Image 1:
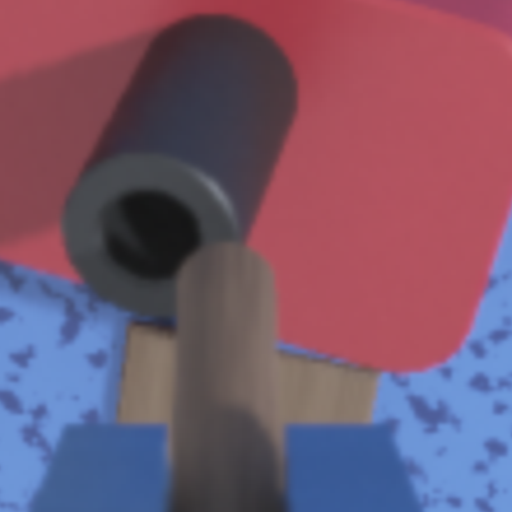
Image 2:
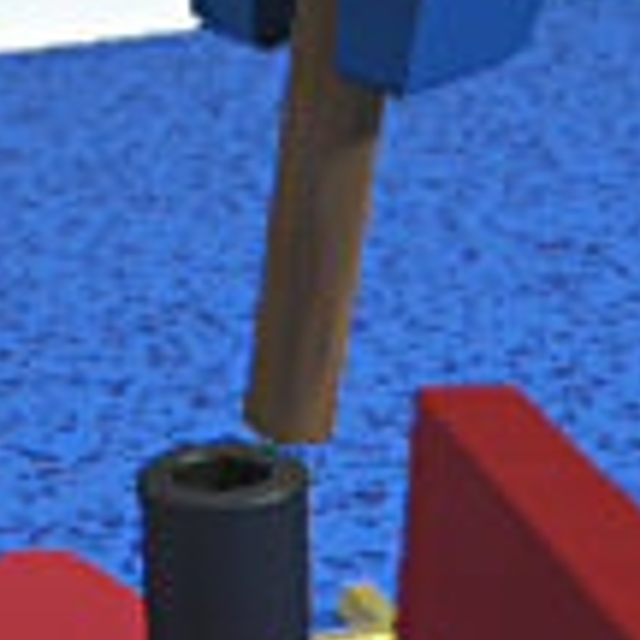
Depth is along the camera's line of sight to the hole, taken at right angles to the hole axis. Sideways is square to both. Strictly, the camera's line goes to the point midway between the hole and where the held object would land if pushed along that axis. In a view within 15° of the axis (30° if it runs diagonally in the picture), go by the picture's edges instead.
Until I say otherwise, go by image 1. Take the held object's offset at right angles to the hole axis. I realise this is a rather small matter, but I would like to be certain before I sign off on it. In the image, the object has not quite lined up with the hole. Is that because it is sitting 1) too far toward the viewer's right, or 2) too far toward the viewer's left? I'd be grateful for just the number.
1

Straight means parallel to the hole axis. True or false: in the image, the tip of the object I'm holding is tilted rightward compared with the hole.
False
